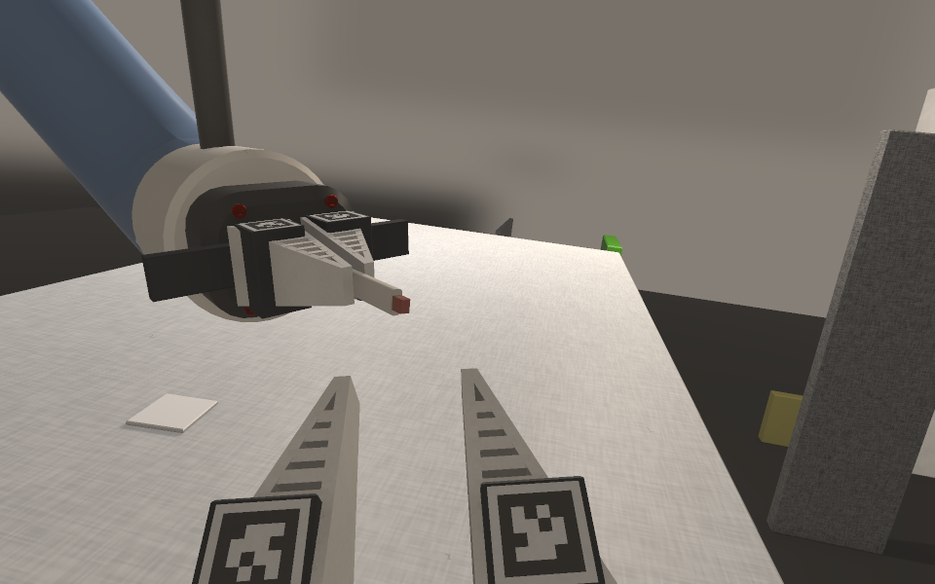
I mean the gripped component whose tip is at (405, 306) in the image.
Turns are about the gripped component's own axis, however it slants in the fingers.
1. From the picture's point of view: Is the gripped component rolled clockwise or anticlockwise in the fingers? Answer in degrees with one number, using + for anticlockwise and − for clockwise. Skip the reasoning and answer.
-7
